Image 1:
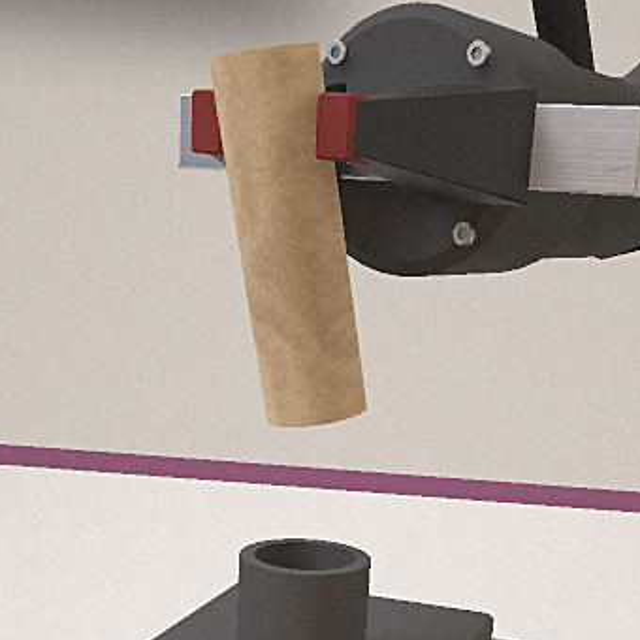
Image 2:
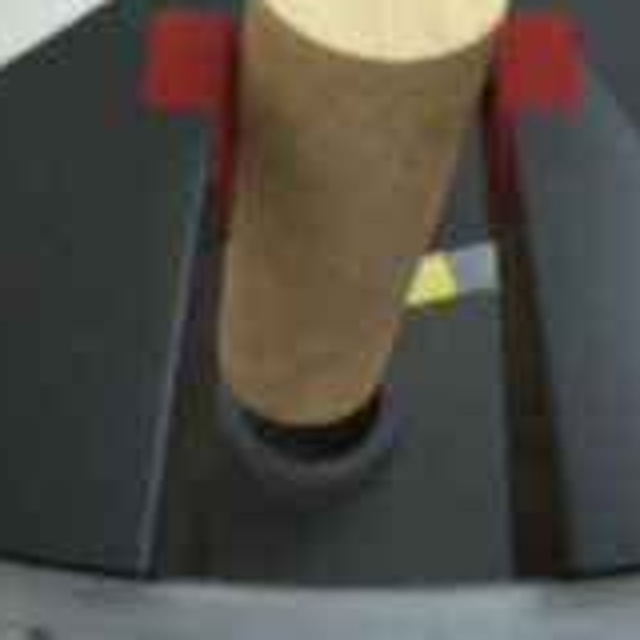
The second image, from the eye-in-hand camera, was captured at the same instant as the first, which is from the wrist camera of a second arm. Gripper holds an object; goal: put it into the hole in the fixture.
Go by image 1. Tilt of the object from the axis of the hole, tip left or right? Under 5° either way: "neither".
Right
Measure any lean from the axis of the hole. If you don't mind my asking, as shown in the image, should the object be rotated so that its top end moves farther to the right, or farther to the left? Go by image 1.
Its top end should move 11.1° farther to the right.
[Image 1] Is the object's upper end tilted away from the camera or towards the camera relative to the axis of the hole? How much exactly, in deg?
Towards, 3.6°
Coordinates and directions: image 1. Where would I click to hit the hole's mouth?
[305, 555]
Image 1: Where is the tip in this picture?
[316, 413]
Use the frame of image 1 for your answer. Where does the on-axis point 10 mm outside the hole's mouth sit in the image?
[307, 508]
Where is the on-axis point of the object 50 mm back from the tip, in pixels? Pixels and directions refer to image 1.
[278, 151]
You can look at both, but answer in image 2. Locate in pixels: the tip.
[301, 353]
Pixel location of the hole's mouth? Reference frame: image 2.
[311, 399]
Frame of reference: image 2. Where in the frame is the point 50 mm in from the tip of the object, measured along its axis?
[352, 109]
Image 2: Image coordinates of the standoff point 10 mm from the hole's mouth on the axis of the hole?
[308, 382]
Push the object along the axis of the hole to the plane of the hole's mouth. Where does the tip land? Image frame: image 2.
[310, 409]
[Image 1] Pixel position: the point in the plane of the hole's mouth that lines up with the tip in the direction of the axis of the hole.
[309, 554]
